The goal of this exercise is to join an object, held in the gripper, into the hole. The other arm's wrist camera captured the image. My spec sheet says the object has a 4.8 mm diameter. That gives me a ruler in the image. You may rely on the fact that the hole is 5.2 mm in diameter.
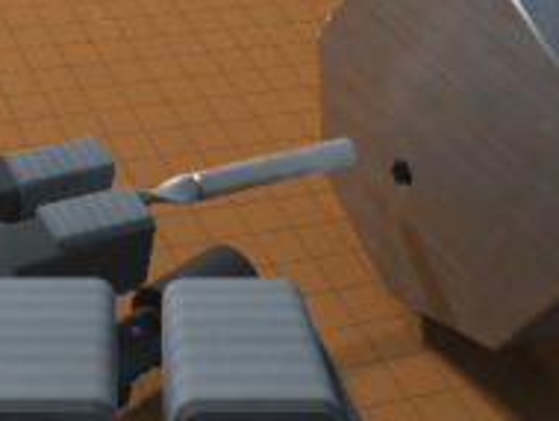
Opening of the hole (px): (401, 174)
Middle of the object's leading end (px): (349, 150)
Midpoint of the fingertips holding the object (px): (117, 210)
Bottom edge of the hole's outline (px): (405, 189)
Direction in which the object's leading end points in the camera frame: [0.89, -0.14, 0.44]
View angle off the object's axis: 55 deg
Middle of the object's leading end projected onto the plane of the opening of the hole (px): (370, 145)
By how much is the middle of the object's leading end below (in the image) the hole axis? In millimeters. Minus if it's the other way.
-6
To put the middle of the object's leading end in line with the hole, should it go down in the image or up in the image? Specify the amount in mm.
Down, 6 mm
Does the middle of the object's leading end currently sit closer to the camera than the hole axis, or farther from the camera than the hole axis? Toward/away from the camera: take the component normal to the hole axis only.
Farther
